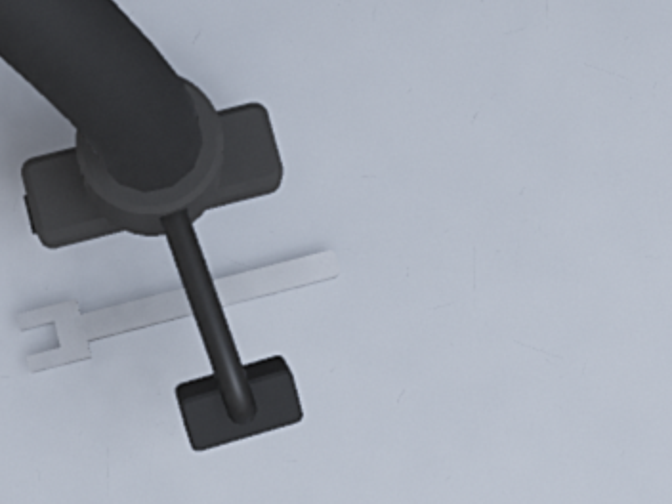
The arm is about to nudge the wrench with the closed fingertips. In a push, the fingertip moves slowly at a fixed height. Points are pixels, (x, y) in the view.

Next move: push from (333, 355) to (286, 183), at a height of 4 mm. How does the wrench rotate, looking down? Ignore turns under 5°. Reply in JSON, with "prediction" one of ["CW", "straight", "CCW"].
{"prediction": "CCW"}
